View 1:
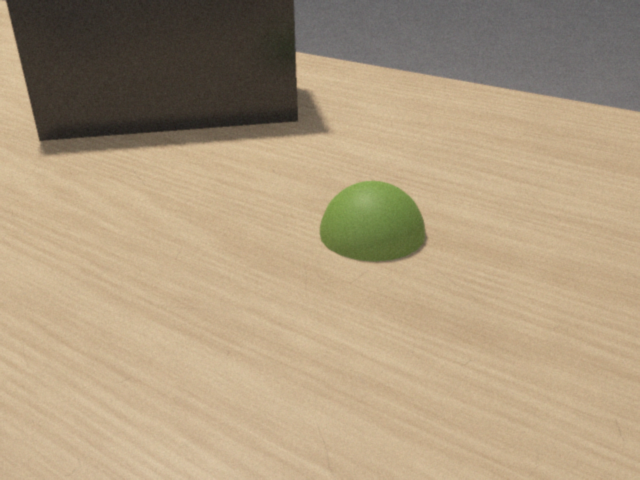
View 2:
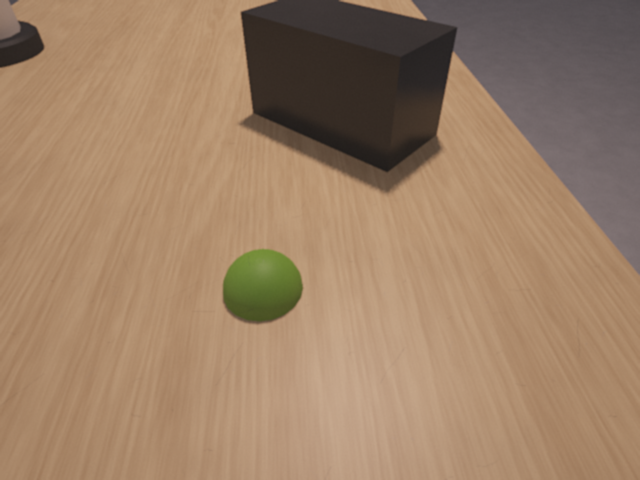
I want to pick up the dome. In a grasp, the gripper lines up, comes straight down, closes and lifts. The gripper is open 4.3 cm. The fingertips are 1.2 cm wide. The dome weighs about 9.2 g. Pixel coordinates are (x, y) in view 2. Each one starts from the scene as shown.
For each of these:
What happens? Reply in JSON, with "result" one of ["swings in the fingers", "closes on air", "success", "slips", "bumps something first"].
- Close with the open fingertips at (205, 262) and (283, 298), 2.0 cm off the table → {"result": "closes on air"}
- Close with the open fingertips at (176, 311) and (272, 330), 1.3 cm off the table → {"result": "closes on air"}
